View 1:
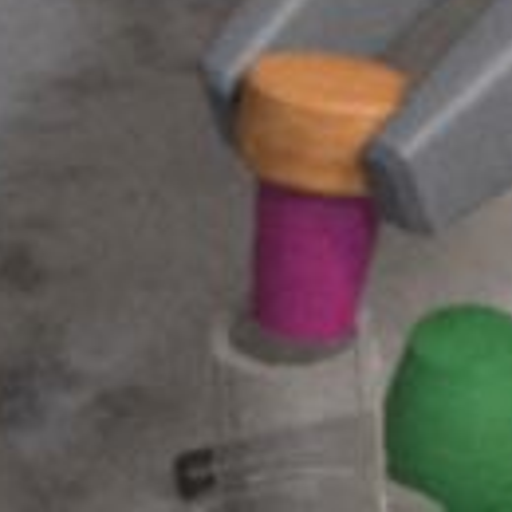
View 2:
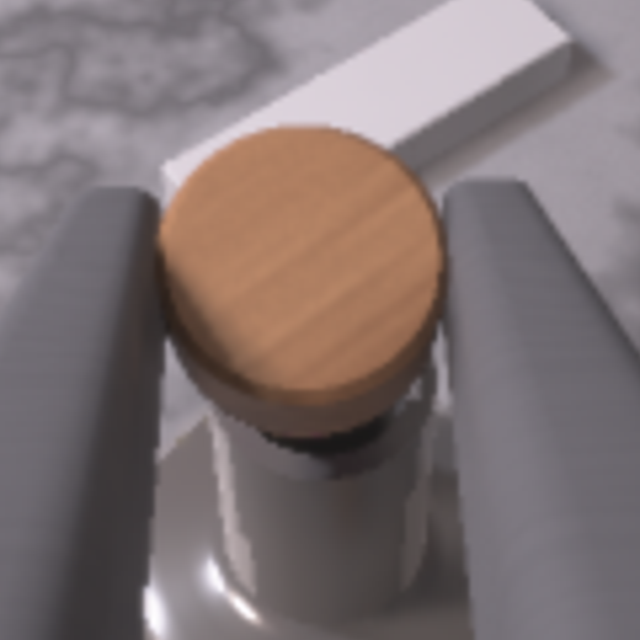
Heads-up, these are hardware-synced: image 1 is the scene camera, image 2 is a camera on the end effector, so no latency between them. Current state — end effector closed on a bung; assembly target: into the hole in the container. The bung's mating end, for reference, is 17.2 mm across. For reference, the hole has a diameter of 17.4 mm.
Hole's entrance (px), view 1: (292, 330)
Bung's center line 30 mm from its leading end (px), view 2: (302, 270)
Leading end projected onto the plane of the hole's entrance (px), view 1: (302, 334)

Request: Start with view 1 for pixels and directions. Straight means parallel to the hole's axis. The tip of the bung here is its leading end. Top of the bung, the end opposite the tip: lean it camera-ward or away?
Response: Camera-ward

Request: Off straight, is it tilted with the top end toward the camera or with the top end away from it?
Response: Top away
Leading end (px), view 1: (302, 321)
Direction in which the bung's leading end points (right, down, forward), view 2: [0.00, 0.39, 0.92]
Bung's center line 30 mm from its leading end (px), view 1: (332, 105)
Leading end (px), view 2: (304, 368)
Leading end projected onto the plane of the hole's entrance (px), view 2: (304, 378)
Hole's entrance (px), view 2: (321, 376)
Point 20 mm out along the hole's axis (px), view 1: (285, 198)

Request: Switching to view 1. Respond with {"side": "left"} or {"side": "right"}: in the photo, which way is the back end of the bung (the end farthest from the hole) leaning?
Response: {"side": "right"}
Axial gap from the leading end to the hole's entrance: 2.0 mm
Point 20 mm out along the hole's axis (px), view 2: (319, 262)

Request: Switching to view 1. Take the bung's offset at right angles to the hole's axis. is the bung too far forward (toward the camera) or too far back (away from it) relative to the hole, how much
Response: too far forward, 1.1 mm

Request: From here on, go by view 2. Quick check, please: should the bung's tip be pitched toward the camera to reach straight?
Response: Yes

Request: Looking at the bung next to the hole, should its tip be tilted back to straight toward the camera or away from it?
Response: Its tip should be tilted back toward the camera.
